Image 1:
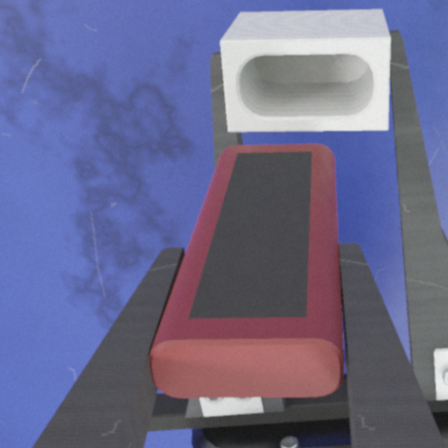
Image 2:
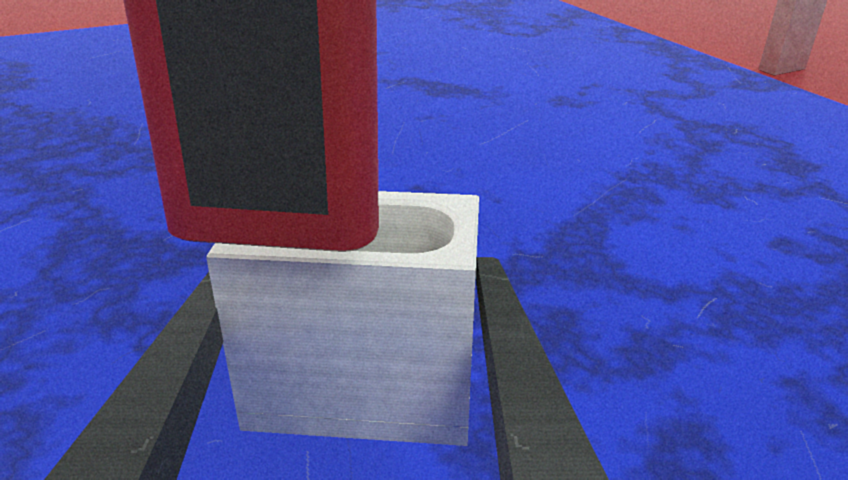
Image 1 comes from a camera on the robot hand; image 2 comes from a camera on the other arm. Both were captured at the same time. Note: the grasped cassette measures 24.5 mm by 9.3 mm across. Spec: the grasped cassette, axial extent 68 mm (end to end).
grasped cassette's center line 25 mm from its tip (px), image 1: (269, 216)
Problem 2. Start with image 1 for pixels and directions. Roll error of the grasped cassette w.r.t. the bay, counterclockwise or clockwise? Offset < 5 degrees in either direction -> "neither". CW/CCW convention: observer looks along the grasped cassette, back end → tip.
neither
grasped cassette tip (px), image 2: (274, 228)
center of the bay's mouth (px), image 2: (352, 222)
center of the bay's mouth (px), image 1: (306, 86)
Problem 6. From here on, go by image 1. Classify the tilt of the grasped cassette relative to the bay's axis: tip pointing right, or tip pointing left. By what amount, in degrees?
1 degree left
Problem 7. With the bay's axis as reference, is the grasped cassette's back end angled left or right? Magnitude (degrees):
1 degree right
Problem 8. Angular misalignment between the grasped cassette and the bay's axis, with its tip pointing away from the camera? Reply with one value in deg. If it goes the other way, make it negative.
0
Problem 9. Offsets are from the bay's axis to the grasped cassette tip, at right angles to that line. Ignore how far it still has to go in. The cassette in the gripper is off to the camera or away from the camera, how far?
Away from the camera, 15.6 mm.
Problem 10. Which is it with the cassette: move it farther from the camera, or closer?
Move it closer to the camera, 15.6 mm.
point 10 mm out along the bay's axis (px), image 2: (348, 157)
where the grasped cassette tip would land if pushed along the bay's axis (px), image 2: (281, 279)
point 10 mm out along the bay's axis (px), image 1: (303, 101)
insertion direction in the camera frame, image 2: [0.00, 0.85, 0.52]
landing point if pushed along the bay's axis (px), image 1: (279, 151)
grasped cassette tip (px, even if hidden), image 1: (277, 164)
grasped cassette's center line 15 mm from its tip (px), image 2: (262, 107)
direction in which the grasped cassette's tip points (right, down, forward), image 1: [0.02, -0.47, 0.88]
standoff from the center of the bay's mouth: 7.3 mm
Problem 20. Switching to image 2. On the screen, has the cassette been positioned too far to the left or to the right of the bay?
It has been positioned too far to the left.
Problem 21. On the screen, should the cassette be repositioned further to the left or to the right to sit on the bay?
It should be repositioned further to the right.
